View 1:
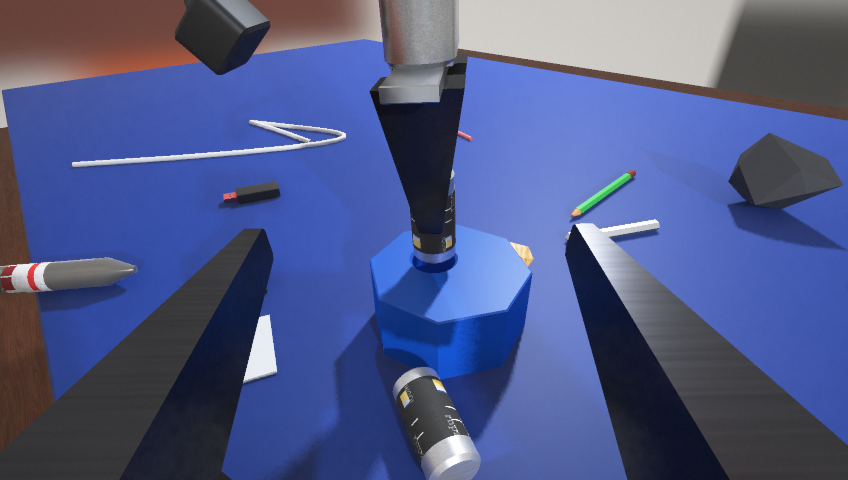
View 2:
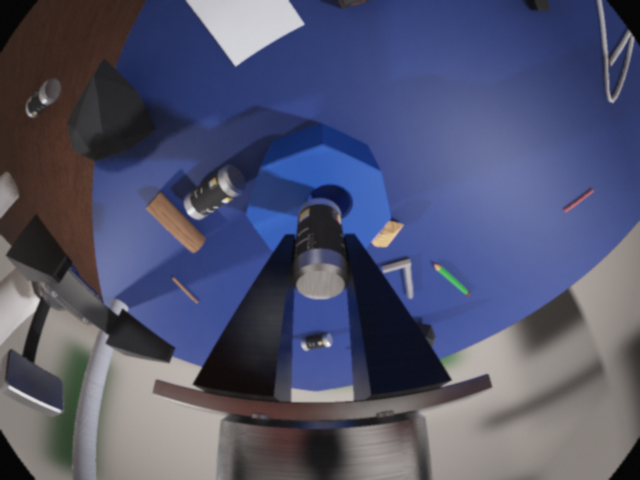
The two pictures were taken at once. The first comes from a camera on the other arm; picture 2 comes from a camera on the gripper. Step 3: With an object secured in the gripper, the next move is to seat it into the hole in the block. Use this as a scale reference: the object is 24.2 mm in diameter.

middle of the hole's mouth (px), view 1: (433,258)
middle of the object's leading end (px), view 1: (434,253)
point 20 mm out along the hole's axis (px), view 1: (433,229)
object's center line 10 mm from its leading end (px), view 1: (434,238)
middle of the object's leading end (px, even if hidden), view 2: (319,214)
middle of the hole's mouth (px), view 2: (329,204)
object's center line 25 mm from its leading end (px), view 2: (319,243)
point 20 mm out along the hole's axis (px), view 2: (330,225)
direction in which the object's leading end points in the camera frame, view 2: [-0.02, -0.68, 0.73]
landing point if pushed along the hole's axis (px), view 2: (319,205)
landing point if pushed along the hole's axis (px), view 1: (434,264)
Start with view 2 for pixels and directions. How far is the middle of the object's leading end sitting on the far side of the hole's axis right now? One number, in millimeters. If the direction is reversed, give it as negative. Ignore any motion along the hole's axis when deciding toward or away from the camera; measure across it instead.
+1.0
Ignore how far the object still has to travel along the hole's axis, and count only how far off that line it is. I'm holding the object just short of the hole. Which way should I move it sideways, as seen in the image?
Right.
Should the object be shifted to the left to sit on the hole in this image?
No
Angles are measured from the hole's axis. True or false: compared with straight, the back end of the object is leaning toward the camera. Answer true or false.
true
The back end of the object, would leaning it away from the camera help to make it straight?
Yes
